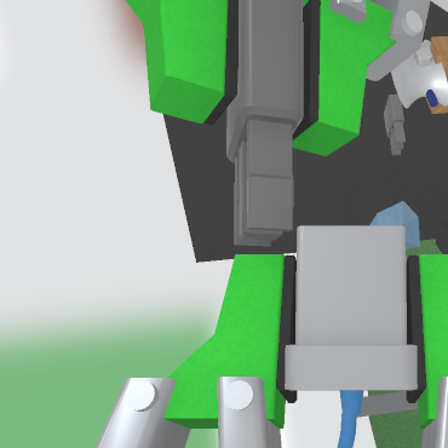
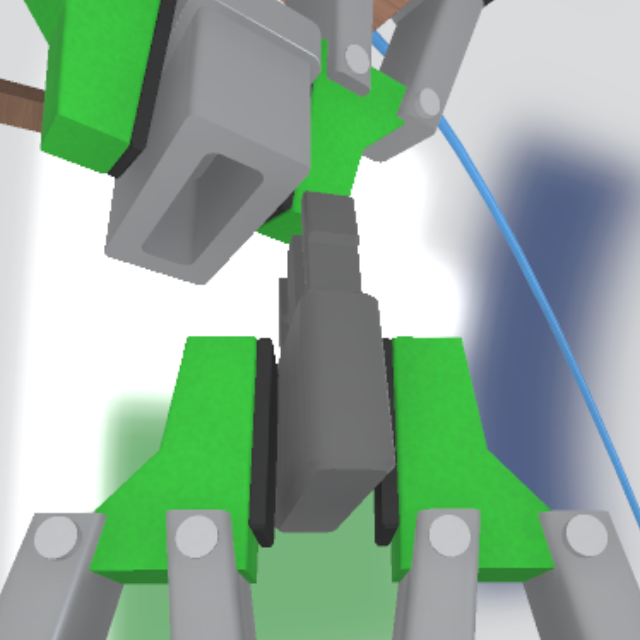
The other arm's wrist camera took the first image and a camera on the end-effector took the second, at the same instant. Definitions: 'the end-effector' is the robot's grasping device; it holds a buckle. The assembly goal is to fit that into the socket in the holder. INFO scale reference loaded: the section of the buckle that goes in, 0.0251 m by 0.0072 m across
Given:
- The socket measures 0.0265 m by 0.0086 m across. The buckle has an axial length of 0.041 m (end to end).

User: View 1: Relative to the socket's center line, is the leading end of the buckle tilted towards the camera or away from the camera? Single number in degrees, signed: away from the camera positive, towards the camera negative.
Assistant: 4
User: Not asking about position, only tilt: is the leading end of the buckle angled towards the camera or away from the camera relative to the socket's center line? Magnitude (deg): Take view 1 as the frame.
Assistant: 4 degrees away
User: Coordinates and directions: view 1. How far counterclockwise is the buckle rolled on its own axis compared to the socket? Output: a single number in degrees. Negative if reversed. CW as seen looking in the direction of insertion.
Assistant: 20
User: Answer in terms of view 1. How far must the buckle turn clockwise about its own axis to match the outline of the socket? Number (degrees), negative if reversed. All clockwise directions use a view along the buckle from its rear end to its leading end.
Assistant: 20
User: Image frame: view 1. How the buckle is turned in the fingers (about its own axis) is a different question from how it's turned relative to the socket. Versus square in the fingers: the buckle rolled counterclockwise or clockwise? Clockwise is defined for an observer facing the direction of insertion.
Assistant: clockwise
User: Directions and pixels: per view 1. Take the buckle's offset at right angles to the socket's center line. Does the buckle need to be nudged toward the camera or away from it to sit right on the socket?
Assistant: Away from it
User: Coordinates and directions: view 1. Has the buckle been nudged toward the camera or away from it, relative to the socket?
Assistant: Toward it
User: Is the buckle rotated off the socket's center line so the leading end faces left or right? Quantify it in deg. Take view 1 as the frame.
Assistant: 1 degree right
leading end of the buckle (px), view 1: (260, 238)
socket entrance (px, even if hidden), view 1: (351, 248)
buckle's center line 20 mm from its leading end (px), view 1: (260, 132)
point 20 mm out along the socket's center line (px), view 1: (351, 149)
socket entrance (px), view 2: (198, 215)
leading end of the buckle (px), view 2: (312, 245)
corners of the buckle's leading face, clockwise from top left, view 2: (303, 190), (354, 197), (319, 289), (277, 285)
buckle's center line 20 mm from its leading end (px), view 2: (318, 359)
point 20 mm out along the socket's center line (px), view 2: (187, 338)
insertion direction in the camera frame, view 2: [-0.02, -0.92, 0.39]
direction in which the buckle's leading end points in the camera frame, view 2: [-0.07, -0.90, 0.44]
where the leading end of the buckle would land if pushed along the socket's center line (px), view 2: (312, 239)
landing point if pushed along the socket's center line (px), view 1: (260, 243)
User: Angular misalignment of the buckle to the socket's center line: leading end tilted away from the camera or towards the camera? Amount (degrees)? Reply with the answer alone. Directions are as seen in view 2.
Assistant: 4 degrees away
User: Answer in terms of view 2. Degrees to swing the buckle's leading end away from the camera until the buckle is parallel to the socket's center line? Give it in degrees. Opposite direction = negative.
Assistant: -4
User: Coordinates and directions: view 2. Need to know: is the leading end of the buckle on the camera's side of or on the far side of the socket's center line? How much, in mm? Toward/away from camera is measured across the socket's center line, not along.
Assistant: 3.7 mm to the far side
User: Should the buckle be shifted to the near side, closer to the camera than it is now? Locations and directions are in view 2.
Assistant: Yes
